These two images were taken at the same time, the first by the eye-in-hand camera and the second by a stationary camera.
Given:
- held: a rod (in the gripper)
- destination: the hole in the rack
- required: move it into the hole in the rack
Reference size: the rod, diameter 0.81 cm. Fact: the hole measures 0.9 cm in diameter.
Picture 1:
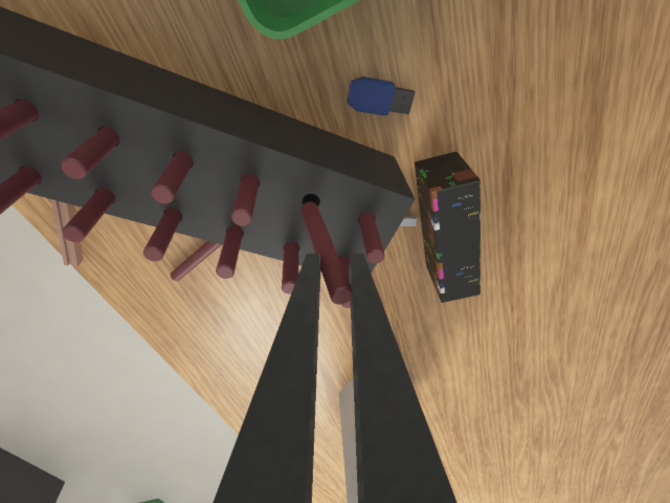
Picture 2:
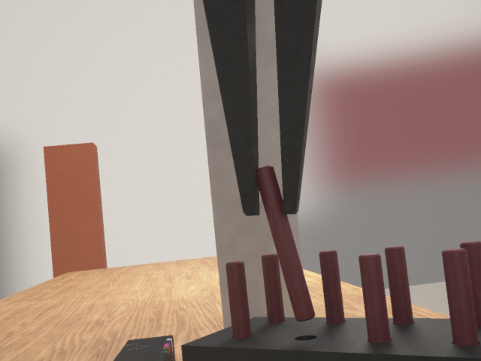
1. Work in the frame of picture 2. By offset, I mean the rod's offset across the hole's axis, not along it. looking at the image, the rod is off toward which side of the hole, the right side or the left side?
the right side

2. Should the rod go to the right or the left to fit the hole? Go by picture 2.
It should go to the left.

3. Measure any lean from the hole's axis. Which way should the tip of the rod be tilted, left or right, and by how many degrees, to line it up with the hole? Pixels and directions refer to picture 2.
Left, 10 degrees

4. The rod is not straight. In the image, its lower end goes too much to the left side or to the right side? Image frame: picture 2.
right
